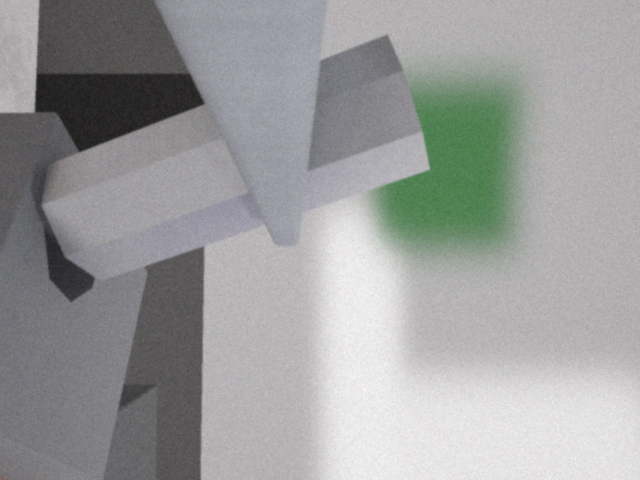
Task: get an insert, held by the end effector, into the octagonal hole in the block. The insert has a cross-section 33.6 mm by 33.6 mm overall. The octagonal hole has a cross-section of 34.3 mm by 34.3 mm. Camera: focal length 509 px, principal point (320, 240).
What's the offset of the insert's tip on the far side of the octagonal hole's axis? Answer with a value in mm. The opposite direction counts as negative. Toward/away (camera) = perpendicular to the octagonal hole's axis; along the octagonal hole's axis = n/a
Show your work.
Leading end at (88, 219), octagonal hole at (76, 239)
Gap along the axis ≈ 7.3 mm
Pushed straight in, it lands at (63, 219)
Its miss has a component of 13.4 px closer to the camera
Scale that way ≈ 1.69 px/mm
Offset = 13.4 / 1.69 = 7.9 mm
=> -7.9
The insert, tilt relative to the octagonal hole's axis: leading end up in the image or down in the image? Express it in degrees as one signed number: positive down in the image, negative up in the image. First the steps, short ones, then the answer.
Leading end at (88, 219)
50 mm back along its center line: (251, 160)
If it were straight, that would be at (265, 219)
The difference has a component of 56.7 px up in the image
At about 3.64 px/mm, that's 56.7 / 3.64 = 15.6 mm
Its rear end leans asin(15.6 / 50) = 18° that way, so its leading end points down in the image
=> 18
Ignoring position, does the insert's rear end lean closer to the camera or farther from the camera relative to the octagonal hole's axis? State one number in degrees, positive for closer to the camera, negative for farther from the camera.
9
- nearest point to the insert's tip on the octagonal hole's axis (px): (101, 239)
